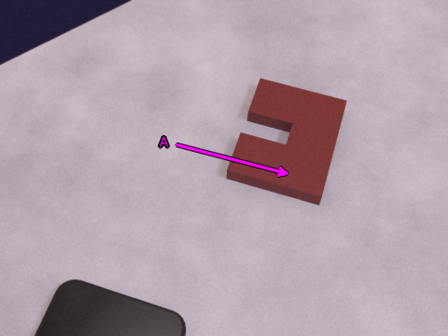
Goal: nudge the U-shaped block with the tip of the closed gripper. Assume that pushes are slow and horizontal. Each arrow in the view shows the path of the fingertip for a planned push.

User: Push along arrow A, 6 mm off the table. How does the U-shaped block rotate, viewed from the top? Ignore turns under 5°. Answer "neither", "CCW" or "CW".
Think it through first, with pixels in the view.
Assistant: The push goes from (177, 144) to (286, 173).
In the view, it goes mostly right.
The center of mass is at (291, 139).
The push's line passes below the center of mass.
Pushing right, below the center of mass, turns it counterclockwise.
Answer: CCW
